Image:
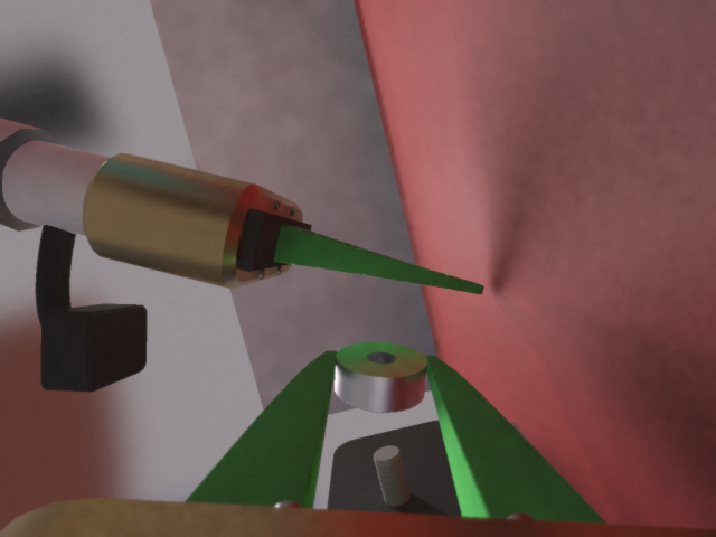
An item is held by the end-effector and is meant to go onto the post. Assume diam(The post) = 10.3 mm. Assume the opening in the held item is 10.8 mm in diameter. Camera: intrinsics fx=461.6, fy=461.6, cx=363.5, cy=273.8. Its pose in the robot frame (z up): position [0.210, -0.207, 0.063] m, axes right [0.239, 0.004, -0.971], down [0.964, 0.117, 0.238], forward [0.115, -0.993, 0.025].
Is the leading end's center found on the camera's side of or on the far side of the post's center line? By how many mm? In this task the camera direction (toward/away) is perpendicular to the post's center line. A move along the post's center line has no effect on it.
10 mm to the camera's side

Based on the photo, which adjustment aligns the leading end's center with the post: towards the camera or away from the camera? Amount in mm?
10 mm away

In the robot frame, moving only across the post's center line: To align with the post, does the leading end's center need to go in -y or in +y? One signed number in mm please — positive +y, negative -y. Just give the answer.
-9
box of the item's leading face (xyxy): [335, 371, 424, 413]
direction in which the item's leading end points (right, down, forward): [-0.05, 0.98, 0.21]
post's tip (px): (386, 452)

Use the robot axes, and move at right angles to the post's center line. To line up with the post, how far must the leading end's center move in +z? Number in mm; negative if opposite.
4
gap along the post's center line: 29 mm
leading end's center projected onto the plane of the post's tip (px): (397, 463)
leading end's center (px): (379, 390)
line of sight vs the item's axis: 64°

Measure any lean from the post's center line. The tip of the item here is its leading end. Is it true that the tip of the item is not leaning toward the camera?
Yes

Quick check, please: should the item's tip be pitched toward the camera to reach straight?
Yes

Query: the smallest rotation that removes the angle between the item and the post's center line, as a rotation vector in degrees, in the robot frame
[0, 17, 6]

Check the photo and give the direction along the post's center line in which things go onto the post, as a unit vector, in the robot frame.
[1.00, 0.00, 0.00]
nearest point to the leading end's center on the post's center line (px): (368, 383)
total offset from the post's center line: 10 mm
